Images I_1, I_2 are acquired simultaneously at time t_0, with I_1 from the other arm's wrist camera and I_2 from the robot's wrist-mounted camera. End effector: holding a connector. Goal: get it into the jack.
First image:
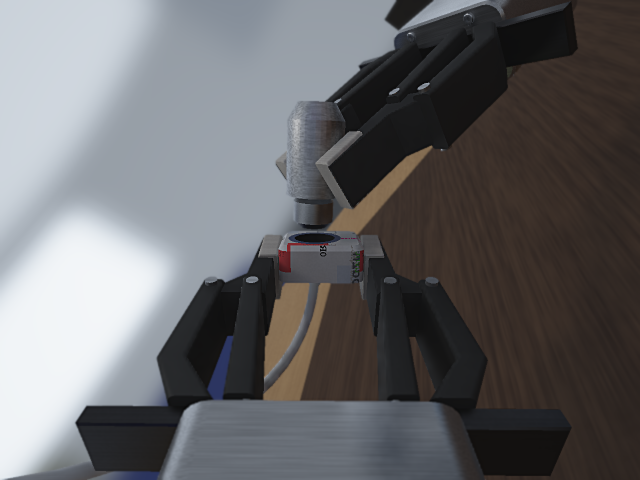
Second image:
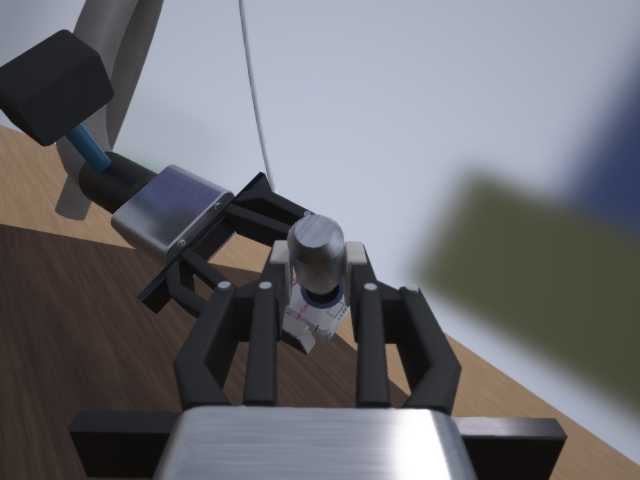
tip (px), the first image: (312, 225)
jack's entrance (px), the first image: (314, 237)
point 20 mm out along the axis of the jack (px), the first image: (314, 193)
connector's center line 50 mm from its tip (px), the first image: (316, 106)
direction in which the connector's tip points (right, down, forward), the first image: [-0.04, 0.95, 0.30]
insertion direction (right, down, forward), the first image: [0.00, 0.97, 0.25]
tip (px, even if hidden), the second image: (321, 280)
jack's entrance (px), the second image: (322, 287)
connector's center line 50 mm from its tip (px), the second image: (314, 232)
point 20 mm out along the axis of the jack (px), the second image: (323, 272)
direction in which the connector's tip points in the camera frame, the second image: [0.07, 0.47, 0.88]
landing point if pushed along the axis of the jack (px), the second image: (321, 285)
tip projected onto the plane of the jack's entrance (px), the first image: (312, 238)

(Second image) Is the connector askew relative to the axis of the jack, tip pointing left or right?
right

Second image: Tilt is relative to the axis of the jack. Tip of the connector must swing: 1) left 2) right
1
